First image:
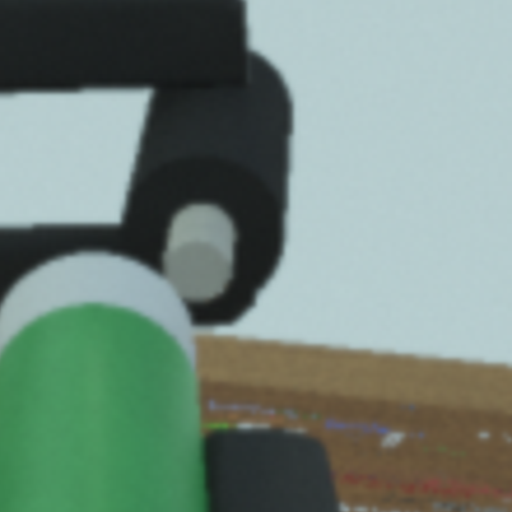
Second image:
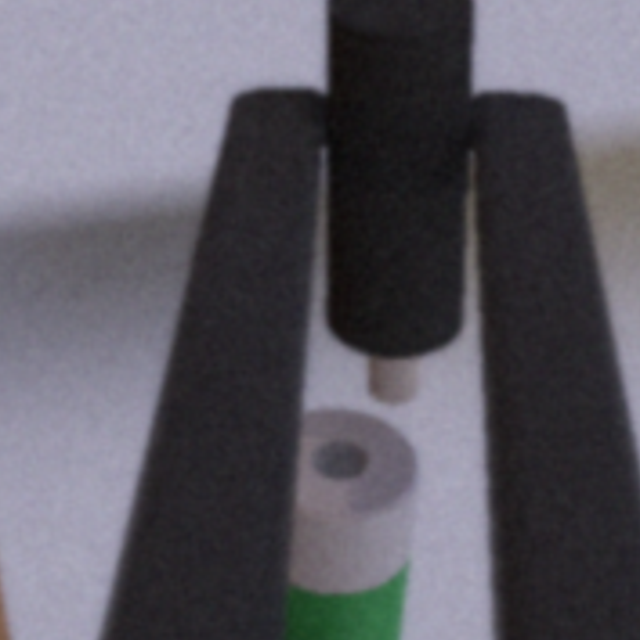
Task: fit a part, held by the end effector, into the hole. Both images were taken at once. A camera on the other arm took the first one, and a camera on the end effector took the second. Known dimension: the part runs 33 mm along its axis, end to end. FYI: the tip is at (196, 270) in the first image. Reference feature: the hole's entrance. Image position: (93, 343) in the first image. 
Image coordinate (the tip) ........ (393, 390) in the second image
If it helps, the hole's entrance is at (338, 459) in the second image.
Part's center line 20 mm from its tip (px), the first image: (211, 169)
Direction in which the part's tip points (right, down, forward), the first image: [-0.09, 0.37, -0.93]
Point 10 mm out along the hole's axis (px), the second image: (348, 356)
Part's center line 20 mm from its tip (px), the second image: (397, 167)
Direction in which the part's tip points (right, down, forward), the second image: [0.00, 0.90, 0.43]
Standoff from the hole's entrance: 1.5 mm
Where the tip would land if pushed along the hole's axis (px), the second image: (391, 405)
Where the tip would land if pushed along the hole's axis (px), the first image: (197, 280)
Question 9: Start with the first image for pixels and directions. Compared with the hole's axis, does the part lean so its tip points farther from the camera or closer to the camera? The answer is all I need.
Closer
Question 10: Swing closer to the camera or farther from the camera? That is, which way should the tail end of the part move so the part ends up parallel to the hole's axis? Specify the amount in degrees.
4° closer
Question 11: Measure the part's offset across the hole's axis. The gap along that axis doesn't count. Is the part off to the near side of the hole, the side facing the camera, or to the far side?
near
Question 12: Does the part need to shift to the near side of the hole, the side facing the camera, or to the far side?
far
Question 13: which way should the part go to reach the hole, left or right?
left
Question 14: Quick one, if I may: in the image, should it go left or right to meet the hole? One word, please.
left
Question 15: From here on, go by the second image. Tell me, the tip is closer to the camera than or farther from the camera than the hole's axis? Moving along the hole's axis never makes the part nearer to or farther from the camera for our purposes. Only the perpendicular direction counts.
Farther
